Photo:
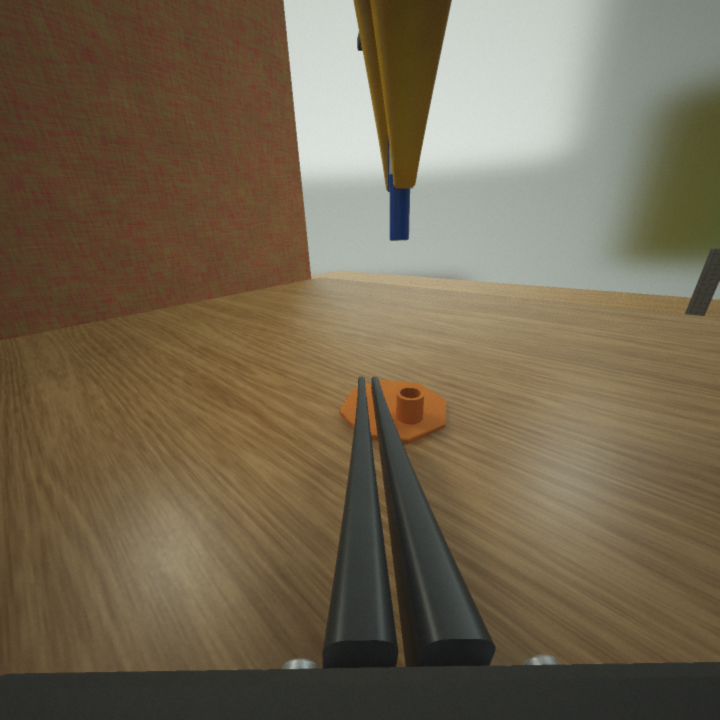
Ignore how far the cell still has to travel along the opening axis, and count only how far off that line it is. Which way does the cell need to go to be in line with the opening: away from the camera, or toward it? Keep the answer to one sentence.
It needs to go toward the camera.
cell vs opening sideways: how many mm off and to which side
8 mm, left
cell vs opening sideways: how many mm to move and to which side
8 mm, right
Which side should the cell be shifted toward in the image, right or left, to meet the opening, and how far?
Right, 8 mm
